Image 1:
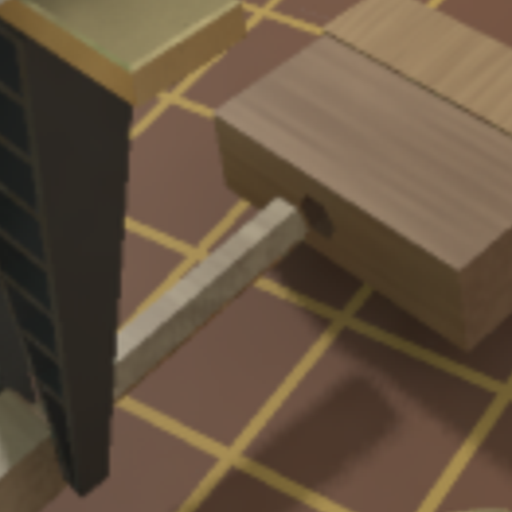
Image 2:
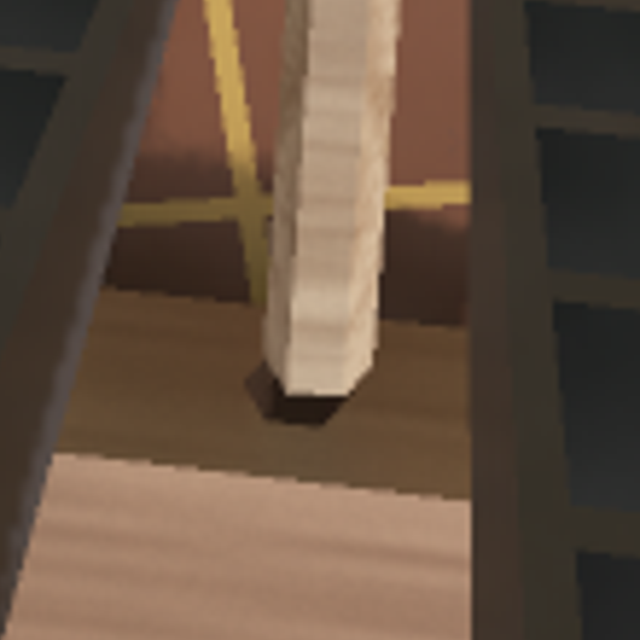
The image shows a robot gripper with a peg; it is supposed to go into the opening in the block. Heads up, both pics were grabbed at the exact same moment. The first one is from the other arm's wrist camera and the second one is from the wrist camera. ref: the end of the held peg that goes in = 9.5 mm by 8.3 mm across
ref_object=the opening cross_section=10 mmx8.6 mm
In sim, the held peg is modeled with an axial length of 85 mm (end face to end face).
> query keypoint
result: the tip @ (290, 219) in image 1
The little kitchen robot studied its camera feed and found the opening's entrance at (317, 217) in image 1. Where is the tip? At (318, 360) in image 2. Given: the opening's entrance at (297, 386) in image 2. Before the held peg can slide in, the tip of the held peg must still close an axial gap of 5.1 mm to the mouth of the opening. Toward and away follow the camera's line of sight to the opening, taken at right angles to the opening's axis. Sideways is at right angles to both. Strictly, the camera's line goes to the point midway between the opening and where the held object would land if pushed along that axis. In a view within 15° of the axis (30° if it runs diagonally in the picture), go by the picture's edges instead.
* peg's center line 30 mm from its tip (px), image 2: (339, 45)
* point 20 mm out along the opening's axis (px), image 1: (238, 278)
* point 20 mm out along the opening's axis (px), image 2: (314, 193)

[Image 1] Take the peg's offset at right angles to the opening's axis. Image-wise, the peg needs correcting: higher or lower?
Lower

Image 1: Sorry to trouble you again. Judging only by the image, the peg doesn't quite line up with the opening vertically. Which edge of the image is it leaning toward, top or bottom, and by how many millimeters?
Top, 2.7 mm
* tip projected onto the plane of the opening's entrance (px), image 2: (313, 408)

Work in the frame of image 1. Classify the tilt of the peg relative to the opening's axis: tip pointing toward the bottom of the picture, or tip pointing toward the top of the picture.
up
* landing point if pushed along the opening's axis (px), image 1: (310, 204)

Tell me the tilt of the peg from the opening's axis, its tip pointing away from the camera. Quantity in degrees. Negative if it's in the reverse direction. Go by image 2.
-3

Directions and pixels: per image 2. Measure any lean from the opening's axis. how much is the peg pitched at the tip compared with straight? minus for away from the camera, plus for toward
+3°

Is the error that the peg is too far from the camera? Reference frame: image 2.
No

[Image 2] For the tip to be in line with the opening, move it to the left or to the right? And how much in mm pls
left, 1.6 mm

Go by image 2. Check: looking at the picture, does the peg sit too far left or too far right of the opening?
Too far right
